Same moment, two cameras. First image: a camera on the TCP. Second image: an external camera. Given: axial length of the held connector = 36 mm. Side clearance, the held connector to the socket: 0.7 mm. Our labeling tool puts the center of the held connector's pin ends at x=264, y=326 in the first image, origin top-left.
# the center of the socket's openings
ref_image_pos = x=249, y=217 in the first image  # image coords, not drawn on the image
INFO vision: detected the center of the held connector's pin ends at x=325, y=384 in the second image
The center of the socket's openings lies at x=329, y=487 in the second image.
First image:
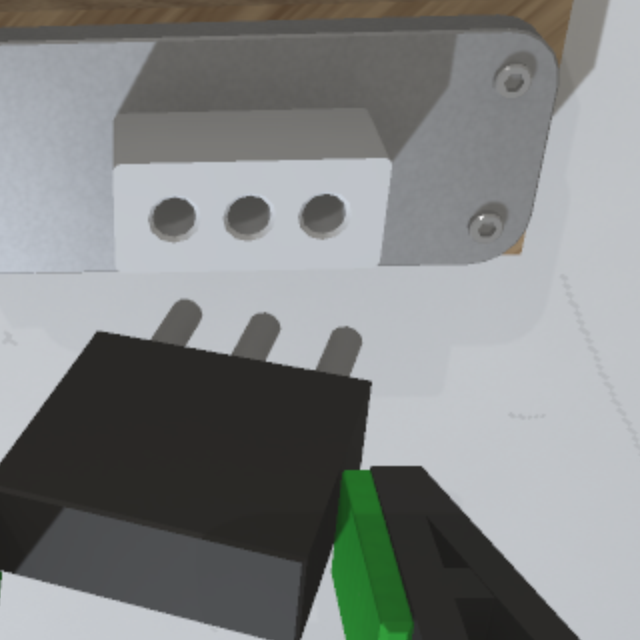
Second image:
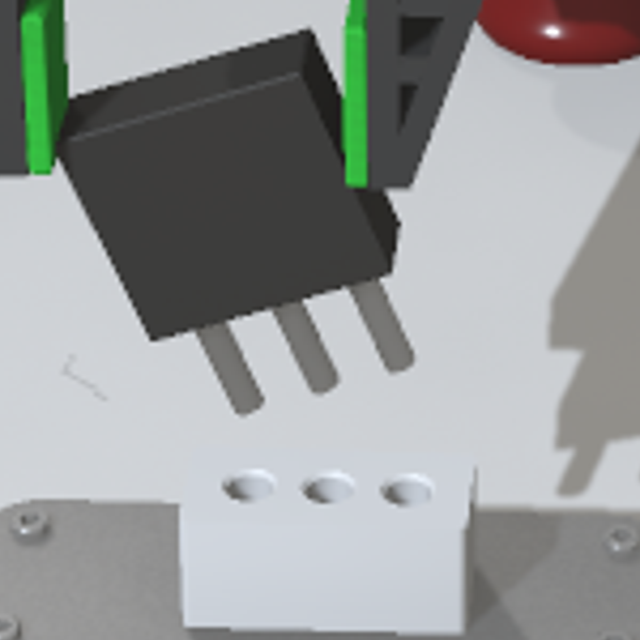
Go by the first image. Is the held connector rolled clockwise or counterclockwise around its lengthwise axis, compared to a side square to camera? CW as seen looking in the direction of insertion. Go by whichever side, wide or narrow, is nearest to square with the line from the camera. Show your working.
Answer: Across its tip, its midline runs from x=173, y=310 to x=360, y=343
Square to the camera, that would run from x=179, y=282 to x=351, y=370
So it's rolled about 20° counterclockwise
So: counterclockwise
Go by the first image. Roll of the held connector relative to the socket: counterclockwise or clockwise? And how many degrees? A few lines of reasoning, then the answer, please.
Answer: Across its tip, its midline runs from x=173, y=310 to x=360, y=343
Matched to the socket, that would run from x=173, y=310 to x=360, y=343
So it's rolled about 0°
So: 0°
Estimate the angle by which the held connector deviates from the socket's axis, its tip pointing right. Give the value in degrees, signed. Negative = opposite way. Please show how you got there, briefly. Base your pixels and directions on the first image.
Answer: Tip at x=264, y=326
30 mm back along its center line: x=165, y=514
If it were straight, that would be at x=303, y=532
The difference has a component of 132.4 px left
At about 12.77 px/mm, that's 132.4 / 12.77 = 10.4 mm
Its rear end leans asin(10.4 / 30) = 20° that way, so its tip points right
So: +20
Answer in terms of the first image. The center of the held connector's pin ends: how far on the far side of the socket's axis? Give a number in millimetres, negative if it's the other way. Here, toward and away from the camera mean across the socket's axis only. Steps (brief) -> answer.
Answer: The first image: tip at x=264, y=326, socket at x=249, y=217
The second image: tip at x=325, y=384, socket at x=329, y=487
Let g be the gap along the axis, d the offset away from the first image's camera, and s the offset to the right in the first image
s ≈ -0.6 mm
In the first image it looks 10.7 mm out along the axis: 0.46 g + 0.89 d = 10.7
In the second image it looks 10.2 mm out along the axis: 0.8 g - 0.59 d + 0.06 s = 10.2
Solving: g = 15.7 mm, d = 3.9 mm
So: +3.9
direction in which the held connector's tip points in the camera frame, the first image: [0.37, -0.56, 0.75]
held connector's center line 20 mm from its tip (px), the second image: x=248, y=223
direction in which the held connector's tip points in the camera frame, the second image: [0.28, 0.82, 0.50]
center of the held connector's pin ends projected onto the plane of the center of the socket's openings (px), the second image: x=327, y=510
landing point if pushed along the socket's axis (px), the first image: x=250, y=249
